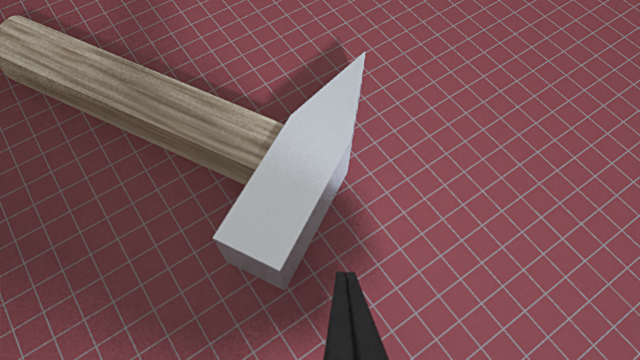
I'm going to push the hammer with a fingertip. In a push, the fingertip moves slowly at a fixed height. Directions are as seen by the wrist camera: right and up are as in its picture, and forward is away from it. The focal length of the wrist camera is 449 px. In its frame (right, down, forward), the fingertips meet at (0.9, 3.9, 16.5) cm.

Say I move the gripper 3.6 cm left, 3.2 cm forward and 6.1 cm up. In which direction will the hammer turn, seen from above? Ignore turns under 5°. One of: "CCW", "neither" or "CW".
CW

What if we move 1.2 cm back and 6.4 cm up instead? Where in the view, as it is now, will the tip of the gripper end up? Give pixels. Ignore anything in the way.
(347, 108)
